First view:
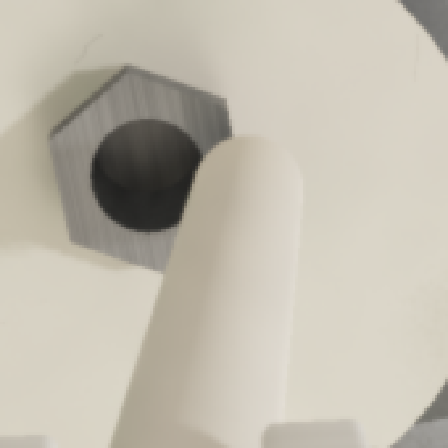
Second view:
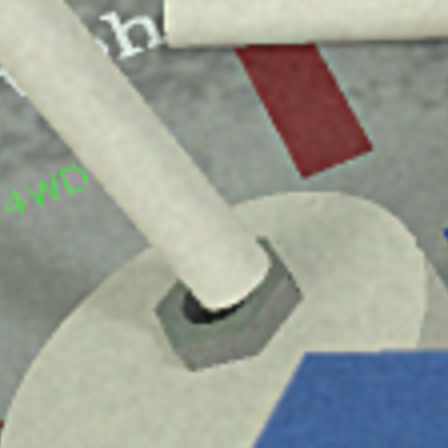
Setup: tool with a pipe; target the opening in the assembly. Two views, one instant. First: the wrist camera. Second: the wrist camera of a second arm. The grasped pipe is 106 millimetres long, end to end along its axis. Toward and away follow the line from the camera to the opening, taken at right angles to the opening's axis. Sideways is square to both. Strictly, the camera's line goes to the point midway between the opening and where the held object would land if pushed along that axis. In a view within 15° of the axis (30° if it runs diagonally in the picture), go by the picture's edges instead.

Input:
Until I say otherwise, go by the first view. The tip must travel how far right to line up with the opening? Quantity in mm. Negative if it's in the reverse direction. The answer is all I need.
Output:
-10.9
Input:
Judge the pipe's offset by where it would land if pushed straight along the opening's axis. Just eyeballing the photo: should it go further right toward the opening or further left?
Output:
It should go further left.
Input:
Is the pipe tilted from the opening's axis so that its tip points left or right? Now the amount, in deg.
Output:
6 degrees right
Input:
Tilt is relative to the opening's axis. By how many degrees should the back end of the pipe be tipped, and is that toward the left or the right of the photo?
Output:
6°, toward the right.
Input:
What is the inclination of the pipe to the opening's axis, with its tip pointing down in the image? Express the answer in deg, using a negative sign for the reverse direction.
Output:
0
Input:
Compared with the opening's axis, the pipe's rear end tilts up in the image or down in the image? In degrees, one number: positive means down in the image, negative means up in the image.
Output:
0
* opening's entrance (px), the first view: (148,176)
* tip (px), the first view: (248,189)
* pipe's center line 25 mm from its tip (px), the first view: (236,252)
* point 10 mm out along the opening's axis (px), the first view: (149,197)
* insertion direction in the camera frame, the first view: [-0.05, -0.38, 0.92]
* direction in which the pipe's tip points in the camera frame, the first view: [0.06, -0.38, 0.92]
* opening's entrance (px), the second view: (219,292)
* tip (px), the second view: (235,279)
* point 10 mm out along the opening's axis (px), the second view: (187,250)
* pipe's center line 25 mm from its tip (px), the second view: (138,161)
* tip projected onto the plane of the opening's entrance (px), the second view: (260,312)
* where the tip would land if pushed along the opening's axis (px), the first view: (244,173)
